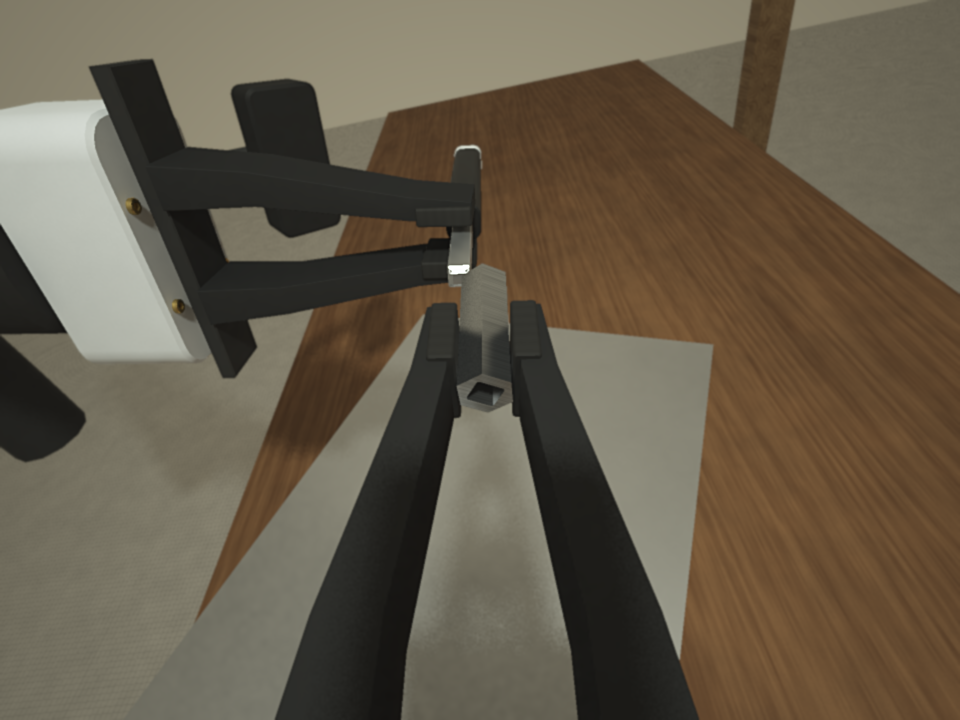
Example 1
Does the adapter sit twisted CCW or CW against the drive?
It sits twisted 26° CW.
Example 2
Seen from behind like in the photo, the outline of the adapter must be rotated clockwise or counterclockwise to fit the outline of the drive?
counterclockwise
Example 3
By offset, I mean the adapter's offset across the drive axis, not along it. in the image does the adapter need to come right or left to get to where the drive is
left
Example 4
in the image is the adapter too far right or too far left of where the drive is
too far right
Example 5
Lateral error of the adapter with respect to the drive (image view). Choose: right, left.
Right
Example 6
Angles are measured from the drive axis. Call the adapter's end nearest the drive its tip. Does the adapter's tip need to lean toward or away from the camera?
It needs to lean away from the camera.
